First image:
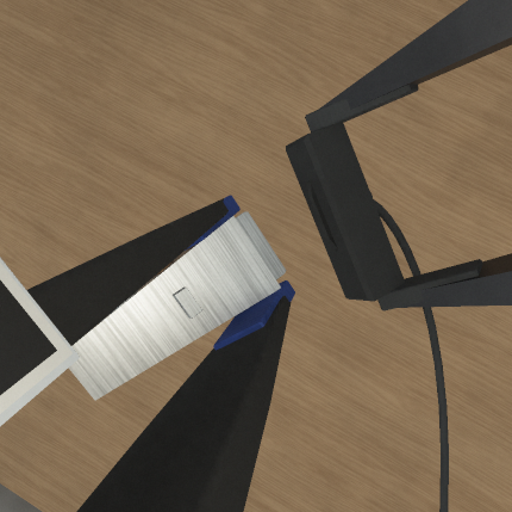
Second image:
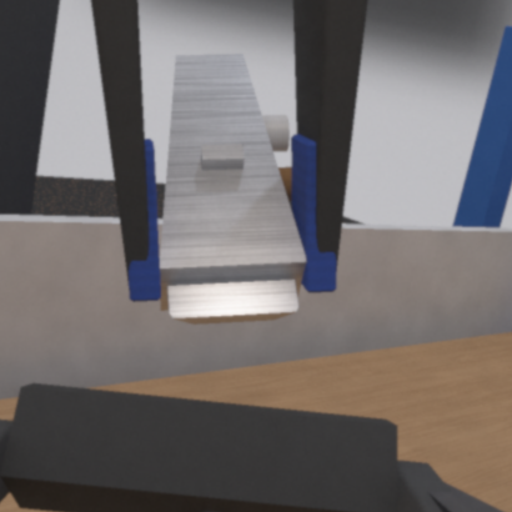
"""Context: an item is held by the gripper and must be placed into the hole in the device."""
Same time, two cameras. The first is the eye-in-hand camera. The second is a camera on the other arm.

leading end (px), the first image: [265, 241]
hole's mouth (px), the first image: [320, 217]
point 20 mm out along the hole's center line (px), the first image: [270, 240]
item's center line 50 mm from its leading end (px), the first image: [121, 344]
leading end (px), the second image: [234, 318]
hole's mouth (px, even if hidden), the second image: [223, 422]
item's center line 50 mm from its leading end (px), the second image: [213, 111]
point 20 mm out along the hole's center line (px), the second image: [234, 319]
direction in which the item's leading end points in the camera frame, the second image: [0.09, 0.86, -0.50]
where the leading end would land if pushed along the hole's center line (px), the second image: [223, 426]
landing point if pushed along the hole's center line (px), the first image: [318, 217]
